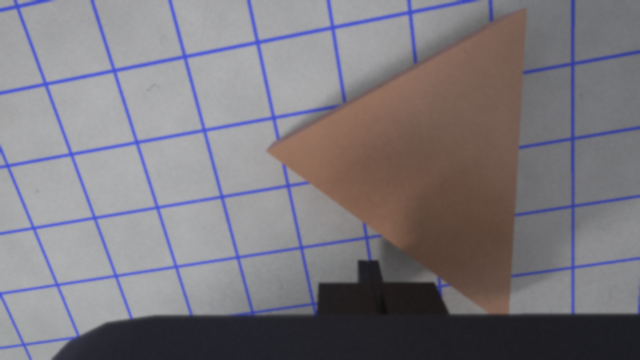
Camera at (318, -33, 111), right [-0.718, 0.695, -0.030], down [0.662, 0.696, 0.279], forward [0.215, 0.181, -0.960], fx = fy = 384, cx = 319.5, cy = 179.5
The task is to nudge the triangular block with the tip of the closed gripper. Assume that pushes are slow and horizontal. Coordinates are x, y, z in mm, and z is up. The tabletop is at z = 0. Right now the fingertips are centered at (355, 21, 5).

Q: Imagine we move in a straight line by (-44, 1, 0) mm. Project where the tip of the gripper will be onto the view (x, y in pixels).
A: (485, 193)

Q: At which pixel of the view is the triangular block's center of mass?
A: (427, 168)

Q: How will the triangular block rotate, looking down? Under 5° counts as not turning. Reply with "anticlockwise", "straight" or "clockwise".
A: anticlockwise
